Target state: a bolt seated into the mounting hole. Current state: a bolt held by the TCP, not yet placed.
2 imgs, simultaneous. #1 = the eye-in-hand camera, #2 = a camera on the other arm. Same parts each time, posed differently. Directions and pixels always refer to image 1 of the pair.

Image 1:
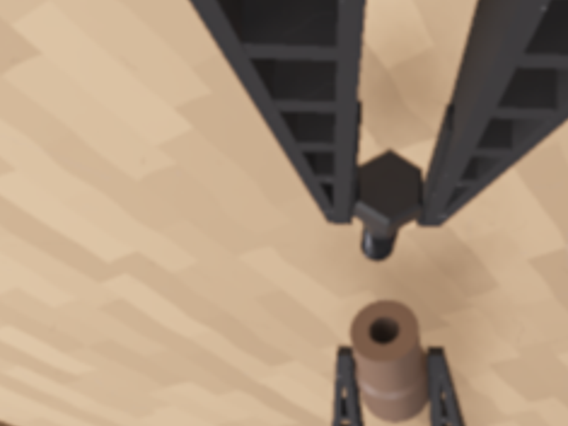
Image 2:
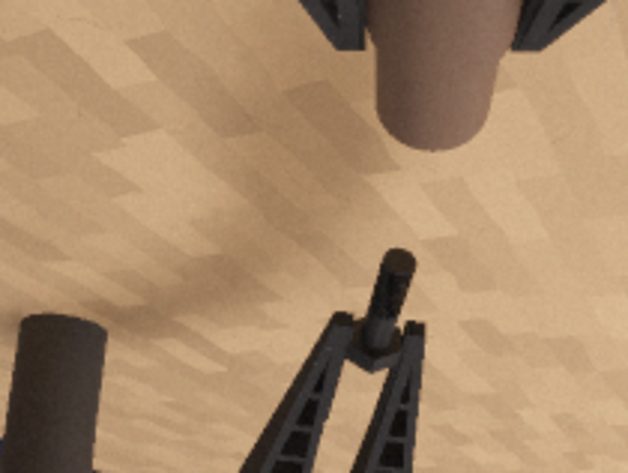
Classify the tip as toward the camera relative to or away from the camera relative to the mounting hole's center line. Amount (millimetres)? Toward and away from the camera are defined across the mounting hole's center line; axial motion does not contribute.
7.6 mm toward

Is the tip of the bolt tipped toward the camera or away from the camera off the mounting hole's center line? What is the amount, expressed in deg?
18° away

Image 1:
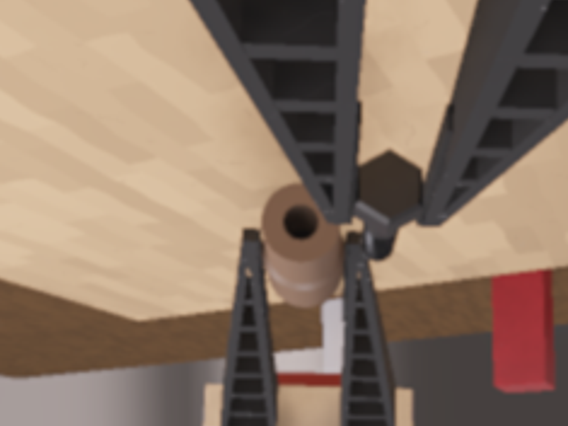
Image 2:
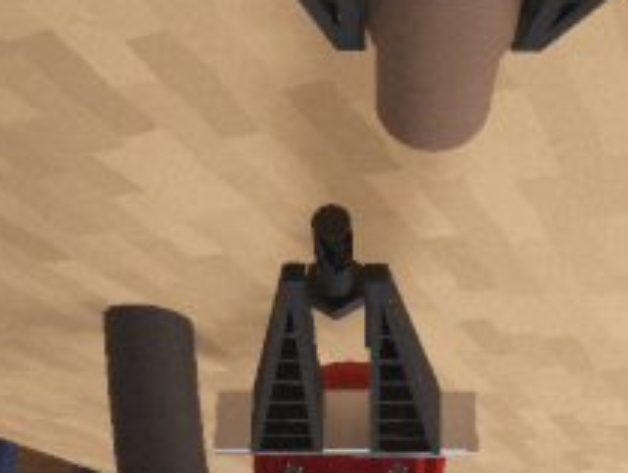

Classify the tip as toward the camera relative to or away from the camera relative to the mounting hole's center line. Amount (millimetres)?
12.0 mm toward

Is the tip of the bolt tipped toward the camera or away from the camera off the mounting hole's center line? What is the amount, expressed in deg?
0°

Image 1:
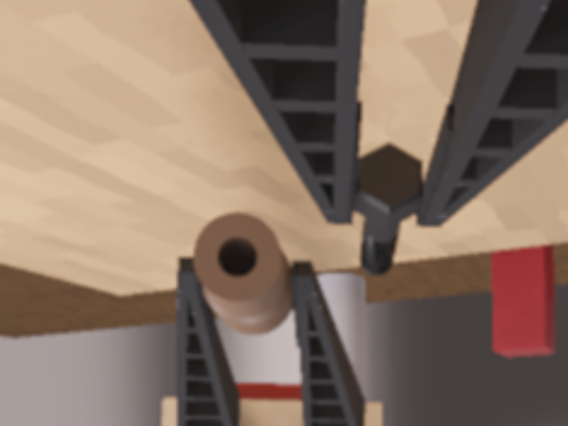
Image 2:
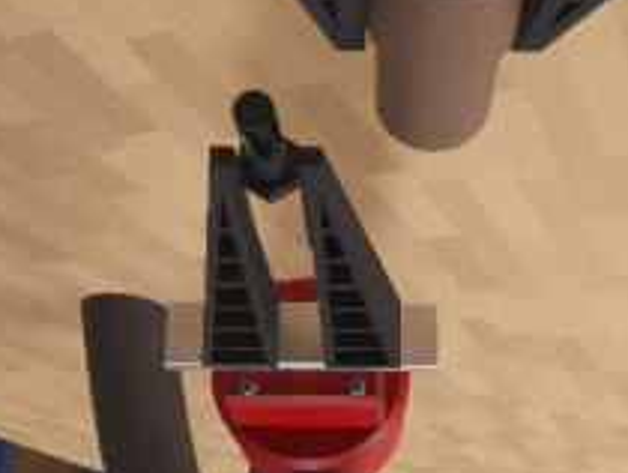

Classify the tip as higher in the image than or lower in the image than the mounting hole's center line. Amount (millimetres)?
1.2 mm lower

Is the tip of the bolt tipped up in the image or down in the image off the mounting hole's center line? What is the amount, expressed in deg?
11° down

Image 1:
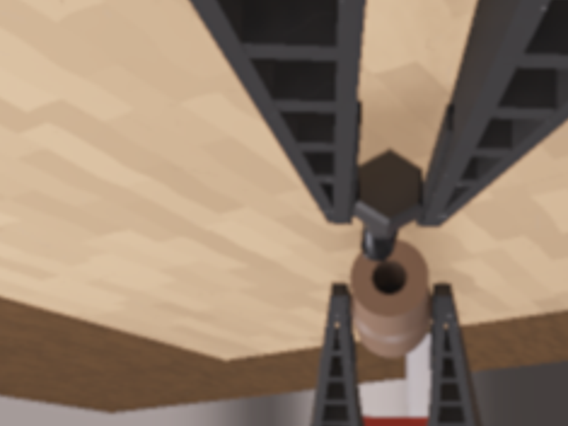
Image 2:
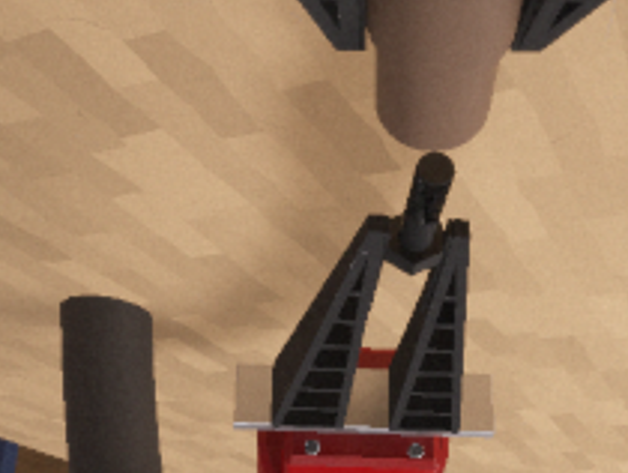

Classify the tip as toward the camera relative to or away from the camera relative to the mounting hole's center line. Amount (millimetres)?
0.3 mm away

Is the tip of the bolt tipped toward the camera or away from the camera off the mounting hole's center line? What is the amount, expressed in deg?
3° away

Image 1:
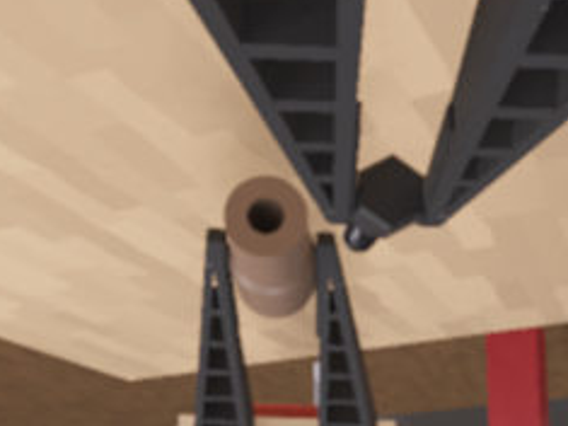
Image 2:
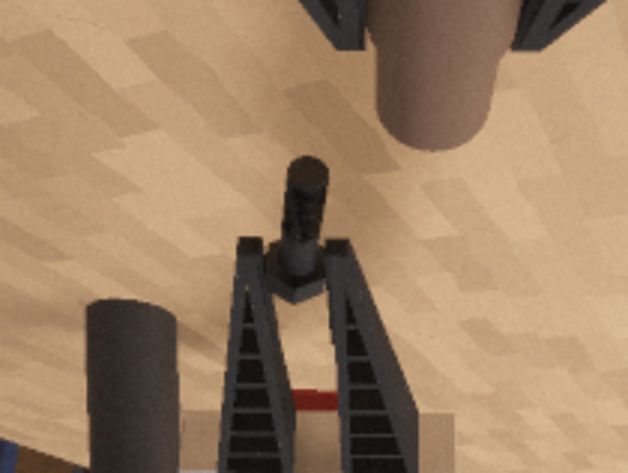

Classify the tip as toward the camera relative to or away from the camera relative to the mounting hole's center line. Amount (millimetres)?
9.9 mm toward

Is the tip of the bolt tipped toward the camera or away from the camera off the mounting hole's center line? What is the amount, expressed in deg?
10° away
